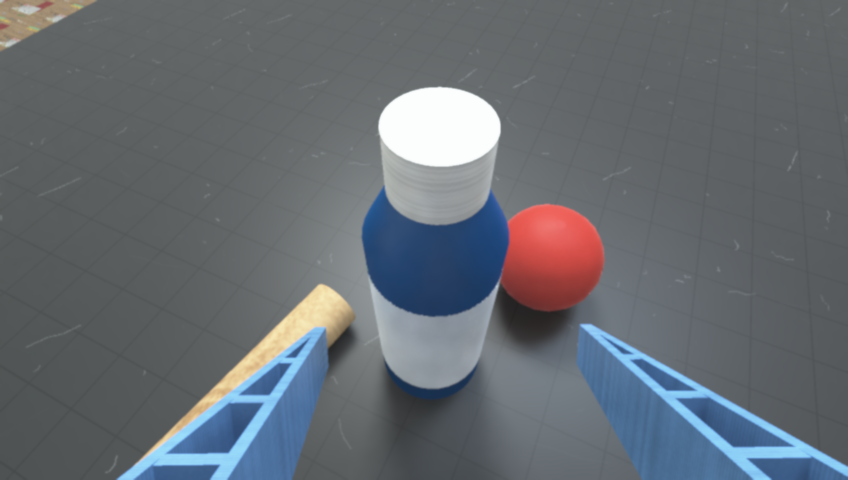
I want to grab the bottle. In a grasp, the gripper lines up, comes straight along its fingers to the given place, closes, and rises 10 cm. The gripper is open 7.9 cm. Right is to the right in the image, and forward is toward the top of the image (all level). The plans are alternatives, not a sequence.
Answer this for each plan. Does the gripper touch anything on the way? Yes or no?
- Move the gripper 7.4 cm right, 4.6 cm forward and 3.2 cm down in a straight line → Yes
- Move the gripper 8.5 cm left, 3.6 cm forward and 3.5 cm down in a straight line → Yes
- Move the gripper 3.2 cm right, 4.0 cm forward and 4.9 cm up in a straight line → Yes
